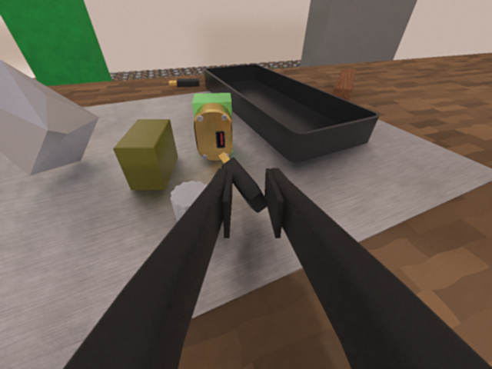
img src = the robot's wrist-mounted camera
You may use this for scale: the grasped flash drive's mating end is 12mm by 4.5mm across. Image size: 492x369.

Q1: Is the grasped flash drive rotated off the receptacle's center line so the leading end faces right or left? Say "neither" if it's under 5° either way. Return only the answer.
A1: Left
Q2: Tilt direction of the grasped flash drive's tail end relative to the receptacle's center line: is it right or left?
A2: Right
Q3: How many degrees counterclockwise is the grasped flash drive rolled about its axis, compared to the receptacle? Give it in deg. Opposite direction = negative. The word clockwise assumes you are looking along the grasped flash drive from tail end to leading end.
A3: 26.6
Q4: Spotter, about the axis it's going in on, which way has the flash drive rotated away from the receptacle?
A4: Counterclockwise
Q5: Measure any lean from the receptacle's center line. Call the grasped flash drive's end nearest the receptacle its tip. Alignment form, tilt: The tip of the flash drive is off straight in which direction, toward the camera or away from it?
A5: The tip is off straight by 2.7° away from the camera.
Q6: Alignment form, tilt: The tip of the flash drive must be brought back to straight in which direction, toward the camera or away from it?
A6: The tip must be brought back 2.7° toward the camera.
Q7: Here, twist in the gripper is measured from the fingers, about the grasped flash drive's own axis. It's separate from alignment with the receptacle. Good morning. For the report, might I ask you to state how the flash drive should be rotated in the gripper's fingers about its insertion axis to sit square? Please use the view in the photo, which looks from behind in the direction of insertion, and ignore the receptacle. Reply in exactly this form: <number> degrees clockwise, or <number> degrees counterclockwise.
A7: 27.2 degrees clockwise
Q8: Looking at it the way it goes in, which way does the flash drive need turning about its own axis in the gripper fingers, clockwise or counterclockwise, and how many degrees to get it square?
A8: 27.2° clockwise
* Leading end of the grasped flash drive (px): (225, 160)
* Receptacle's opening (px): (220, 139)
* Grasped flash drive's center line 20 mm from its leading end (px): (237, 175)
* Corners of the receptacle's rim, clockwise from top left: (216, 132), (223, 131), (224, 147), (217, 147)
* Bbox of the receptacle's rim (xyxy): [216, 131, 224, 147]
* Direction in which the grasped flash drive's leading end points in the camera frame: [-0.41, -0.55, 0.72]
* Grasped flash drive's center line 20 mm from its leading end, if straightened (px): (226, 178)
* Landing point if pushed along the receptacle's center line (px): (224, 139)
